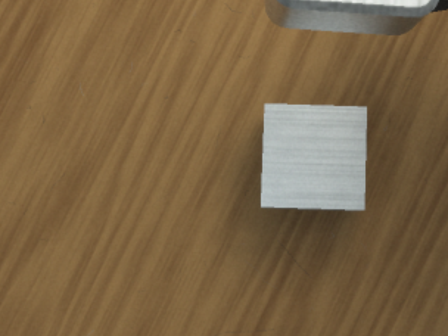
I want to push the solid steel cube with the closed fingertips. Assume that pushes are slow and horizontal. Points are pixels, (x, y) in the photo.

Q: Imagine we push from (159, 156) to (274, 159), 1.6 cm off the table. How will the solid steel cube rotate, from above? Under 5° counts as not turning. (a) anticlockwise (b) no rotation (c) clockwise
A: b

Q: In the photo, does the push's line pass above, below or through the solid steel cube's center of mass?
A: Through it

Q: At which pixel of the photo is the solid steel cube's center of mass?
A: (313, 159)
